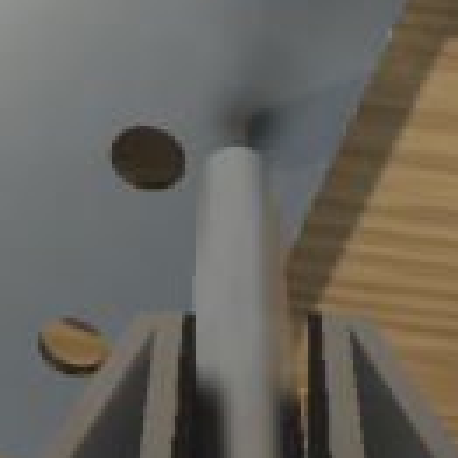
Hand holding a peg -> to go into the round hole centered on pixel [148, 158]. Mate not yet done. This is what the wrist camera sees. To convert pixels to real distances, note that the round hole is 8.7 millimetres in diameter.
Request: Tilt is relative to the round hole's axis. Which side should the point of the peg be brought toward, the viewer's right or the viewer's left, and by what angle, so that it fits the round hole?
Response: The viewer's right, 7°
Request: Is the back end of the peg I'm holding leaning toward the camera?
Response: Yes.
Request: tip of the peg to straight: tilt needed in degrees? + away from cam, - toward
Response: -10°
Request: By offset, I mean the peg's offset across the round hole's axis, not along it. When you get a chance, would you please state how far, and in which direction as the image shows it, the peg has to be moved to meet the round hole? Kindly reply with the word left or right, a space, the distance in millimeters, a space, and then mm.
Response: left 9.8 mm
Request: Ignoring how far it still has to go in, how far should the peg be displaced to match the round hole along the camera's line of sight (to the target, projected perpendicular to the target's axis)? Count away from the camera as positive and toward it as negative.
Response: +4.0 mm
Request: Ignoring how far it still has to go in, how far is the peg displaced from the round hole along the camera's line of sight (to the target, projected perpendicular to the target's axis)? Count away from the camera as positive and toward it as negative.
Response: -4.0 mm
